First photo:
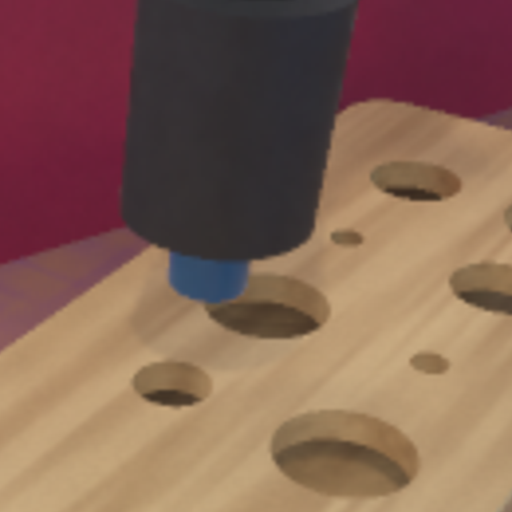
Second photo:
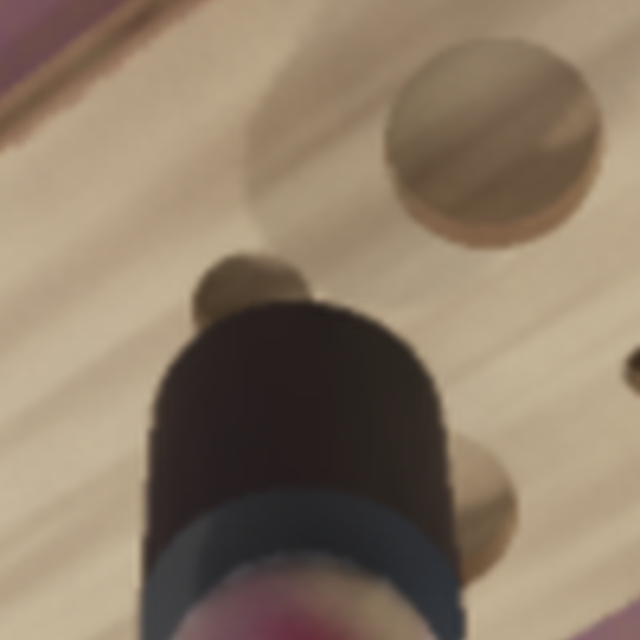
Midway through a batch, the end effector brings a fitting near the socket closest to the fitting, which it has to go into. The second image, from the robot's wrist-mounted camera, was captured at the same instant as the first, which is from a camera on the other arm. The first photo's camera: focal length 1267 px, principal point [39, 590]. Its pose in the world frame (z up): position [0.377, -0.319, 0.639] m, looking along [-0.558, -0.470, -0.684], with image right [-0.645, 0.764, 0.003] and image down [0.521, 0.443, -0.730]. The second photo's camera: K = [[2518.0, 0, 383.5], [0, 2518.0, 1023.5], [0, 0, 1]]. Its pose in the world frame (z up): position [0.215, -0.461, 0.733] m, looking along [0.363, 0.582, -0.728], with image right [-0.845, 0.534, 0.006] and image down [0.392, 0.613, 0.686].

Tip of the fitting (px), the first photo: [207, 282]
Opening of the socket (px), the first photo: [172, 383]
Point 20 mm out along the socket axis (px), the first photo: [186, 224]
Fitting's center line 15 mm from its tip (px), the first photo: [225, 152]
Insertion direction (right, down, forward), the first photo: [0.00, 0.73, 0.68]
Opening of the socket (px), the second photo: [253, 310]
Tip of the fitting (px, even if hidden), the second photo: [296, 376]
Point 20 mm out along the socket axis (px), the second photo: [243, 446]
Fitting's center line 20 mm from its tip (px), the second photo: [299, 527]
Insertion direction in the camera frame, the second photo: [-0.01, -0.69, 0.73]
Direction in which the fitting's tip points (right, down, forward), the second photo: [-0.04, -0.69, 0.72]
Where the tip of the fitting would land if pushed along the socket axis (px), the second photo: [299, 298]
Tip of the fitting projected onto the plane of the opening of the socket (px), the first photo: [197, 373]
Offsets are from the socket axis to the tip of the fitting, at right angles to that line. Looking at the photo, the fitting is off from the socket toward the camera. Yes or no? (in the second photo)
Yes
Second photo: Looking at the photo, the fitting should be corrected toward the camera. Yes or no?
No
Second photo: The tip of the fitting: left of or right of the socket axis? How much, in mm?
Right, 3.5 mm
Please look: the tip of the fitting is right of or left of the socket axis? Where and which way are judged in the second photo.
Right
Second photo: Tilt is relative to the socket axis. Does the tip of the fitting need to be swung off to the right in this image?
Yes.
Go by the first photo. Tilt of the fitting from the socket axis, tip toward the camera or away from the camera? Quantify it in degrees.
0°
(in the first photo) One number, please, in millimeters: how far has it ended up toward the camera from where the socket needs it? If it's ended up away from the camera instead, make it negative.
-2.4 mm
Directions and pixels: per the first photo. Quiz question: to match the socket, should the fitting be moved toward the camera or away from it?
Toward it
